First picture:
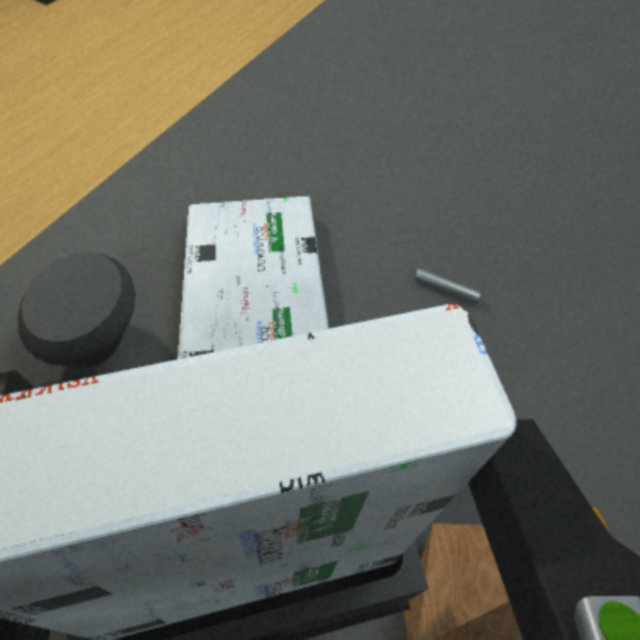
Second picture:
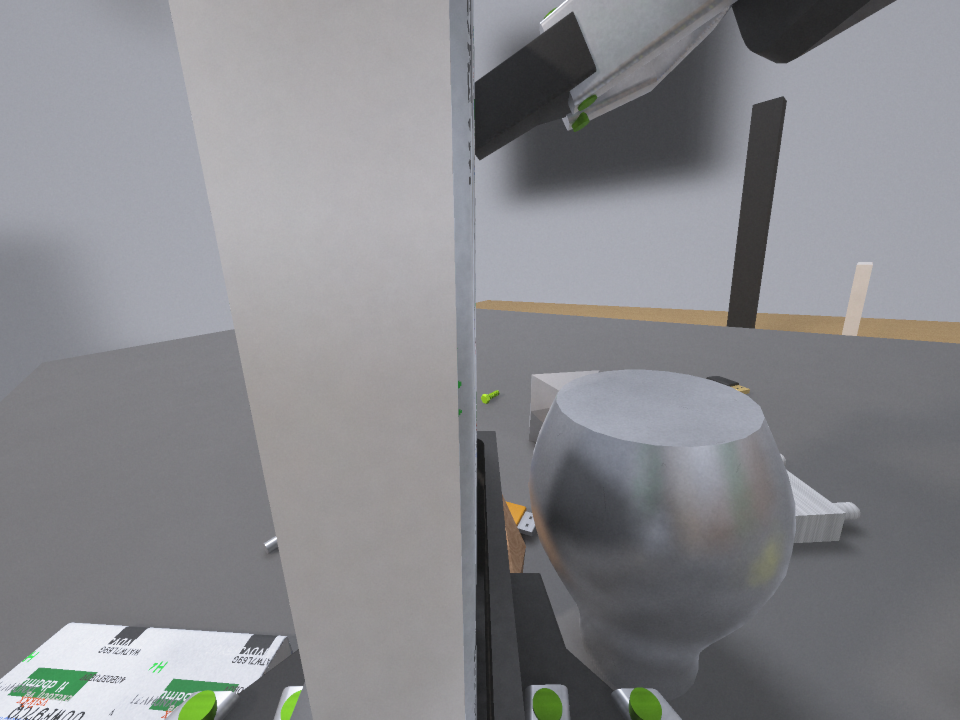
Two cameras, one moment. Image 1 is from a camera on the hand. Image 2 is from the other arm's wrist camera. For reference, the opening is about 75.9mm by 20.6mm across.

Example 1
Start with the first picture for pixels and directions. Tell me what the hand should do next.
It's lined up and straight, so slide it straight in.
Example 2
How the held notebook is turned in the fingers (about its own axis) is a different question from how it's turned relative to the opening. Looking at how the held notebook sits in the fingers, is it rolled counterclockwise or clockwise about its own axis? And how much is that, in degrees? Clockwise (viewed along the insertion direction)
11° counterclockwise
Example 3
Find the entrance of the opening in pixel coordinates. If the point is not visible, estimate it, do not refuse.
(245, 557)
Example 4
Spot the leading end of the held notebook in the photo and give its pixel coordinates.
(248, 555)
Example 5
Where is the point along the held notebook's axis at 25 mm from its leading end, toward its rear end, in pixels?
(243, 537)
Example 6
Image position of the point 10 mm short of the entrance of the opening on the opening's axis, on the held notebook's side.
(243, 551)
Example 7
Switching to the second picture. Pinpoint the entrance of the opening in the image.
(435, 532)
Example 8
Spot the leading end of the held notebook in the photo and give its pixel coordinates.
(435, 523)
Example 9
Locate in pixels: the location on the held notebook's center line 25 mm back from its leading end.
(429, 406)
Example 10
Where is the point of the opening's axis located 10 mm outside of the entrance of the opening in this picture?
(433, 489)
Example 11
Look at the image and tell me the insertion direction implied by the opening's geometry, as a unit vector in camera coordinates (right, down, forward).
[0.00, 0.96, 0.29]
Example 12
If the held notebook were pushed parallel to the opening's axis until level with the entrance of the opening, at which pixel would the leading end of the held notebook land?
(435, 529)
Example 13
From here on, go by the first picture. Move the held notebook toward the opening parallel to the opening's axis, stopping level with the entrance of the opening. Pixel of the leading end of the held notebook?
(248, 556)
